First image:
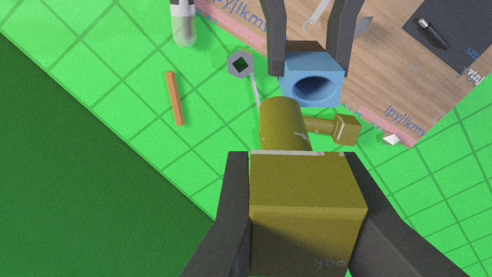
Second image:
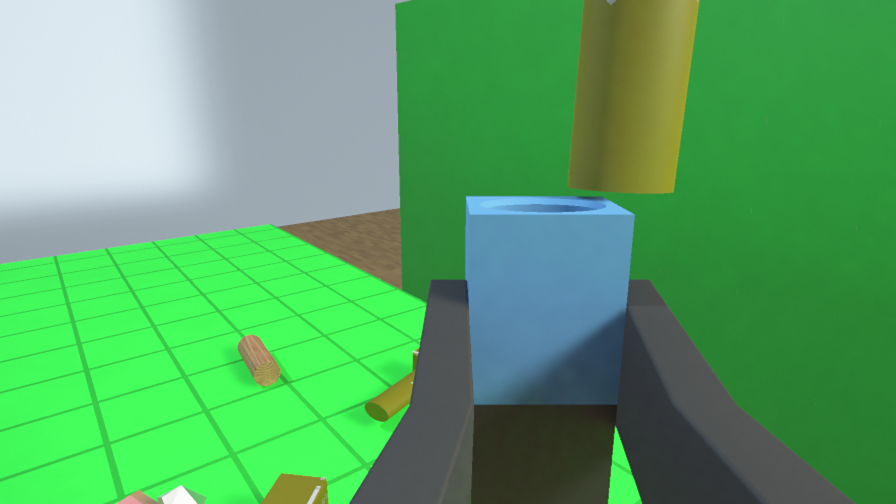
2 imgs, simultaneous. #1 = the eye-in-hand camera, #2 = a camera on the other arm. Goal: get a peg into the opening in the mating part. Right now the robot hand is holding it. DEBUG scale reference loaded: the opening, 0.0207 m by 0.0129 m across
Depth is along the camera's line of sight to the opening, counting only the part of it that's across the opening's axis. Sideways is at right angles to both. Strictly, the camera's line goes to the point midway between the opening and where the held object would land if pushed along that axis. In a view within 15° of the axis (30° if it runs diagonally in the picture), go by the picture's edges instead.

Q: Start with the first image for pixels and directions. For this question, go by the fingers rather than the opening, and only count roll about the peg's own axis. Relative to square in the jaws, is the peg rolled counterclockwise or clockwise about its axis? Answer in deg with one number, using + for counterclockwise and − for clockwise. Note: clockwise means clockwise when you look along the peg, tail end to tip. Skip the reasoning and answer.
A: 0

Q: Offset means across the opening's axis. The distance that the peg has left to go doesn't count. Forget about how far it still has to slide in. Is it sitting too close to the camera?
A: No

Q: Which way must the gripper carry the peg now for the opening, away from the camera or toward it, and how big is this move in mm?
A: Toward the camera, 1.2 mm.

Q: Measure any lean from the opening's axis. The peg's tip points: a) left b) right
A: b

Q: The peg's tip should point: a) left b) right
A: a

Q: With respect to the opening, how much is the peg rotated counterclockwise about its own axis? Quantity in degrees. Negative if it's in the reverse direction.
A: 0

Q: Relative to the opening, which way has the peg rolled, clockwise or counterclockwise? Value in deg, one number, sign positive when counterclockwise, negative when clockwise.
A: 0

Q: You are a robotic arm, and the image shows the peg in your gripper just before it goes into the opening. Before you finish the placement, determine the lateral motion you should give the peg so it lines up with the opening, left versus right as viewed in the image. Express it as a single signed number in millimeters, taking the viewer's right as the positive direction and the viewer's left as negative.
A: +19.0 mm

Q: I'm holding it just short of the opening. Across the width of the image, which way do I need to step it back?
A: To the right.
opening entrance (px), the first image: (314, 89)
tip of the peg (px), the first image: (279, 107)
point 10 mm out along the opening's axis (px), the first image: (318, 97)
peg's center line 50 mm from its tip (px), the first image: (289, 170)
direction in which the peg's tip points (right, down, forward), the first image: [0.02, -0.54, 0.84]
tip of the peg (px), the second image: (619, 188)
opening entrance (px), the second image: (542, 204)
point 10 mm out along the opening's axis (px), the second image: (544, 148)
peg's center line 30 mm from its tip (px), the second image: (638, 24)
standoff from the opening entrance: 1.5 mm
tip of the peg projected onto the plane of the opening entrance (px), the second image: (619, 196)
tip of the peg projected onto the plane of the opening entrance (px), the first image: (279, 106)
